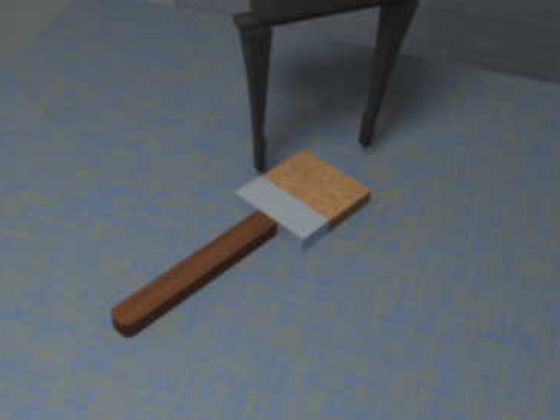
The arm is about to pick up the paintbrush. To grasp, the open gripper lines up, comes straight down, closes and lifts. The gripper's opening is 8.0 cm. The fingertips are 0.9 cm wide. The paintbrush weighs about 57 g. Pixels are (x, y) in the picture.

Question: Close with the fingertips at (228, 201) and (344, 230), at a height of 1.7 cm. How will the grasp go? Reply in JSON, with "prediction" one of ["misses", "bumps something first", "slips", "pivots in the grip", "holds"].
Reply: {"prediction": "misses"}
